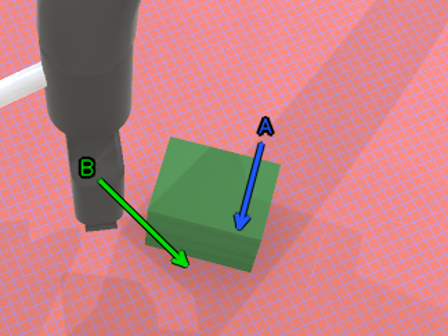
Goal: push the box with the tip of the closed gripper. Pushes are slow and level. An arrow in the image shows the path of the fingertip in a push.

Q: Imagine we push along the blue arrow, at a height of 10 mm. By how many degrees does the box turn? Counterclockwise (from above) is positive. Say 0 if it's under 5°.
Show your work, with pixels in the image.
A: The push goes from (261, 144) to (239, 227).
In the image, it goes mostly down.
The center of mass is at (211, 205). Projected to the push's height, it's at (208, 216).
The push's line passes right of the center of mass.
Pushing down, right of the center of mass, turns it clockwise.
Answer: -54
